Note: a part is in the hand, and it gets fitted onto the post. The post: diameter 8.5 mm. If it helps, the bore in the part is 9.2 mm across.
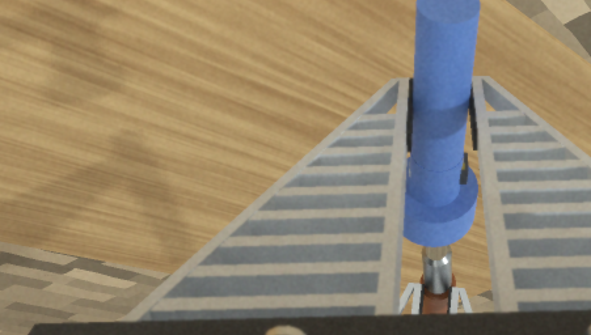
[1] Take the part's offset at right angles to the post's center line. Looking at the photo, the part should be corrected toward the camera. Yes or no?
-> No

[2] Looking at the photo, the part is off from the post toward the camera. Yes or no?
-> Yes

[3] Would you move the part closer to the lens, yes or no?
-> No

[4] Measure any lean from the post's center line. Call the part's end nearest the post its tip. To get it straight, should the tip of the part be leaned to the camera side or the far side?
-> Lean it 4° to the far side.

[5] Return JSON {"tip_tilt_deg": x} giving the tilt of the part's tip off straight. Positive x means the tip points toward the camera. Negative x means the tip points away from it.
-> {"tip_tilt_deg": 4}

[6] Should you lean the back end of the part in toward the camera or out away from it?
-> toward

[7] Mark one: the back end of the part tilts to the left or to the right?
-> right
